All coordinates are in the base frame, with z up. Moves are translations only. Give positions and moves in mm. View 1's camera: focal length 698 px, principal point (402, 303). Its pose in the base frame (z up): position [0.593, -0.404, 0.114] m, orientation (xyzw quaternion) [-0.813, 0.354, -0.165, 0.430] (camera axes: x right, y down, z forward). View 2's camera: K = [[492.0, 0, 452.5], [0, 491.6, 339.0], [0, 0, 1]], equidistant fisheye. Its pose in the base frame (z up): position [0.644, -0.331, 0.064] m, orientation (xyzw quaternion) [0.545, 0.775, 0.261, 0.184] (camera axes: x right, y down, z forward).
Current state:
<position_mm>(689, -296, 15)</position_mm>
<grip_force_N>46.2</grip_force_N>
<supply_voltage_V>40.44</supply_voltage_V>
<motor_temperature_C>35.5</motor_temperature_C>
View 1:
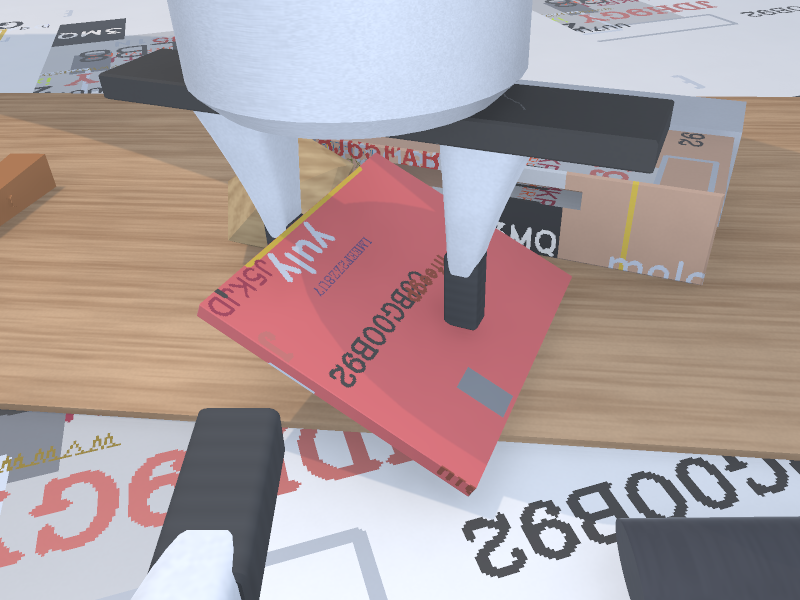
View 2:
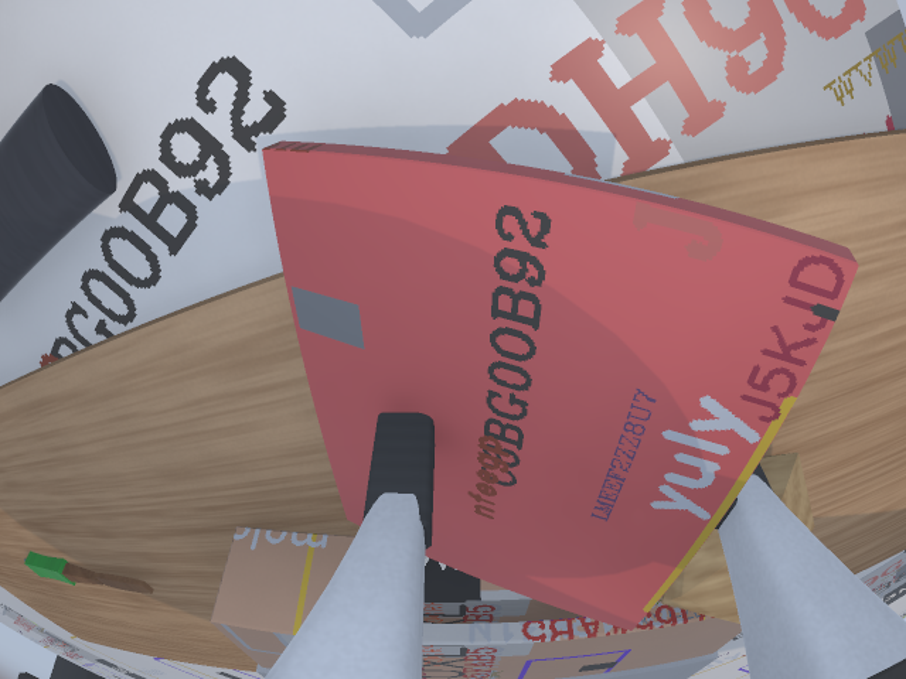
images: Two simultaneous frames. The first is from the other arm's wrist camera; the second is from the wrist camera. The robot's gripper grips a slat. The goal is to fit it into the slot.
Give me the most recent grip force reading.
46.2 N

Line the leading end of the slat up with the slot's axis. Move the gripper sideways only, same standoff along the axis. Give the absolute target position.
(687, -290, 19)
